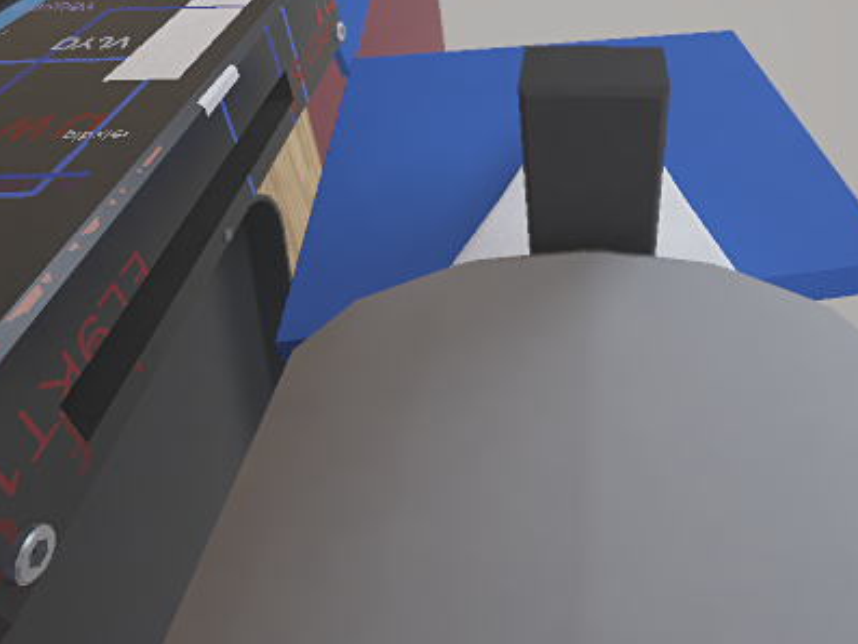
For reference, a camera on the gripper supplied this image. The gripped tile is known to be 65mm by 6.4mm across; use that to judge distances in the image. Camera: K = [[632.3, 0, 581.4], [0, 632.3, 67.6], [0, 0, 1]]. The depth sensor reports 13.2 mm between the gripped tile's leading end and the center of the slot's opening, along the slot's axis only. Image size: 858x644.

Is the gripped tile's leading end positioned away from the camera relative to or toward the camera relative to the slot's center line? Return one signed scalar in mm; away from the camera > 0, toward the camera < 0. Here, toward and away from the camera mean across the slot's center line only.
9.3
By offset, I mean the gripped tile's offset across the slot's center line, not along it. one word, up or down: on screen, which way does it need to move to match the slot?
down
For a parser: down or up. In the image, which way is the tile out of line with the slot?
up
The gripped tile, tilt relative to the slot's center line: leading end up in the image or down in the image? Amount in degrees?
down, 4°
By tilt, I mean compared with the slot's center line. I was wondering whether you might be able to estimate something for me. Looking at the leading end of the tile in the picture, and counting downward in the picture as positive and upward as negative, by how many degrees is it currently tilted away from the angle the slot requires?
+4°
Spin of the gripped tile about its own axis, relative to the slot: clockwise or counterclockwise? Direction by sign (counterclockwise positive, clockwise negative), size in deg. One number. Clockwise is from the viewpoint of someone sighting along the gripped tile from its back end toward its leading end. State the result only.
1
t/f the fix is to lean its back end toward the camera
true
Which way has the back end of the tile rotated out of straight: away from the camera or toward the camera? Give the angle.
Away from the camera, 5°
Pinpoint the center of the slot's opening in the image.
(213, 204)
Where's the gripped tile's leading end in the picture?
(327, 177)
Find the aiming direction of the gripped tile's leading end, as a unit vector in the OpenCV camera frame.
[-0.99, 0.08, -0.14]
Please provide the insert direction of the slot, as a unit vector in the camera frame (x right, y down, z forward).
[-1.00, 0.03, -0.04]
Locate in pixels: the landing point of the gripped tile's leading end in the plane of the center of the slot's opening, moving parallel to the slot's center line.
(245, 180)
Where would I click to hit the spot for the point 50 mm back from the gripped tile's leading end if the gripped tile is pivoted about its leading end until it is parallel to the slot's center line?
(630, 167)
